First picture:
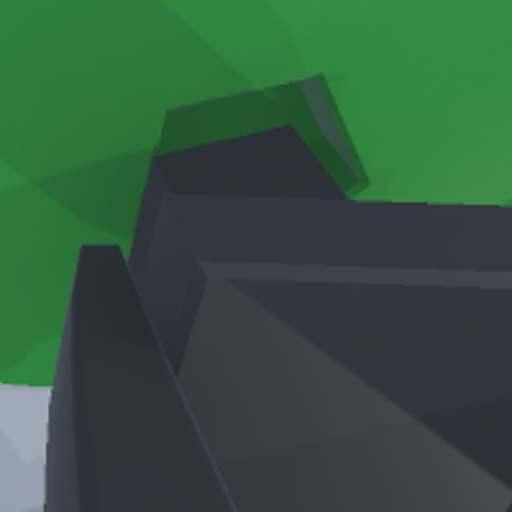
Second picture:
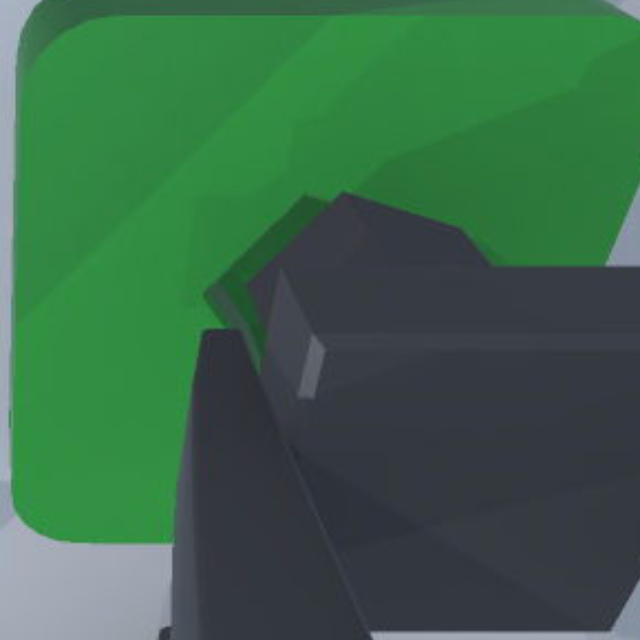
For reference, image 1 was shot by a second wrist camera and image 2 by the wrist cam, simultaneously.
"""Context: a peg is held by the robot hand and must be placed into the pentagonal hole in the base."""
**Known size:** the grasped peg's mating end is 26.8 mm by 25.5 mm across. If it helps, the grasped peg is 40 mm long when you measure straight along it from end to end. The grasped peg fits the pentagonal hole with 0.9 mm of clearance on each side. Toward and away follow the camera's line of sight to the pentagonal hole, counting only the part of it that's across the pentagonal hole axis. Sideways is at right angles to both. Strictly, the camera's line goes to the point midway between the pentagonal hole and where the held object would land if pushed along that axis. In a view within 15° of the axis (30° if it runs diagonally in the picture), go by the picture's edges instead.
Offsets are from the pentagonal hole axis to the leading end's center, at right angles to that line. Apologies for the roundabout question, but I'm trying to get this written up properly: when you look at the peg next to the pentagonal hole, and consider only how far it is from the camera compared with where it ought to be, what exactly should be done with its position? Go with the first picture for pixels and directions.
Move it closer to the camera
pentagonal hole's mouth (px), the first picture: (247, 179)
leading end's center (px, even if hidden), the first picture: (224, 209)
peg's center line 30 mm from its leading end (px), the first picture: (314, 368)
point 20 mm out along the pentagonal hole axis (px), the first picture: (306, 273)
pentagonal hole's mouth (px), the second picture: (322, 295)
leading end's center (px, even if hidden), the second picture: (351, 279)
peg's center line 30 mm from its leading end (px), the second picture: (443, 436)
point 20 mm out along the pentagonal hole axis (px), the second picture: (372, 391)
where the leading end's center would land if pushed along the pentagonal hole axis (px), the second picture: (347, 271)
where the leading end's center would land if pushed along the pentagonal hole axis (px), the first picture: (220, 202)
